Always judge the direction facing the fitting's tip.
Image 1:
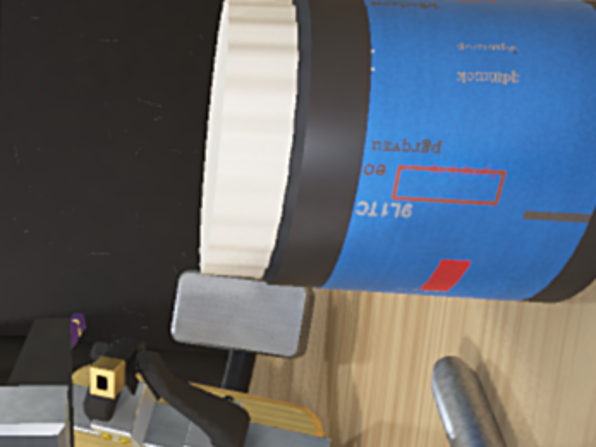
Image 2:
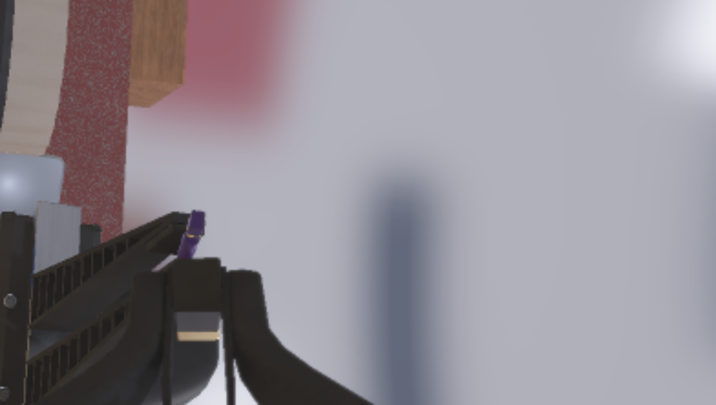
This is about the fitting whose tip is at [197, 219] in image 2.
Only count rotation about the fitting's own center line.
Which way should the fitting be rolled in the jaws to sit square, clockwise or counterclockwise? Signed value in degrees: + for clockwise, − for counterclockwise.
-8
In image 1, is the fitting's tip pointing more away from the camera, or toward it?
Away
